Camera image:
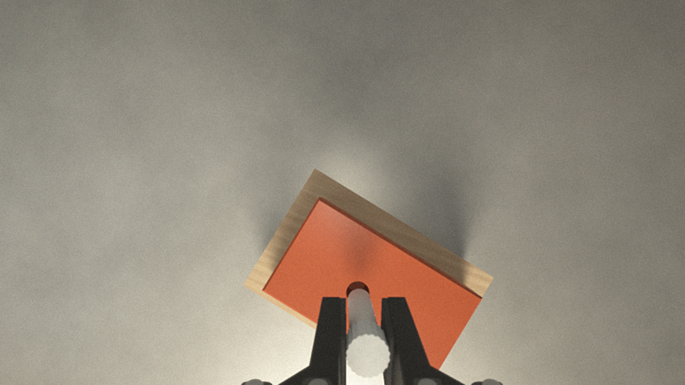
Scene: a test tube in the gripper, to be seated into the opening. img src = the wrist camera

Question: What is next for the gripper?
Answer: It's lined up and straight, so push it straight in.
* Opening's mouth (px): [357, 292]
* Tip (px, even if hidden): [359, 299]
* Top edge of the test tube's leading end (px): [359, 289]
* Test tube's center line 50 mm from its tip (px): [365, 340]
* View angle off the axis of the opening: 13°

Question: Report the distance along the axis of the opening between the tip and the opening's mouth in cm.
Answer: Hard to tell from nearly end-on: probably 0.7 to 2.8 cm. A look from the side would settle it.
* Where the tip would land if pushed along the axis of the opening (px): [358, 293]
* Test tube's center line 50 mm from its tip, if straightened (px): [365, 340]
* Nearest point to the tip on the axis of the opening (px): [358, 298]
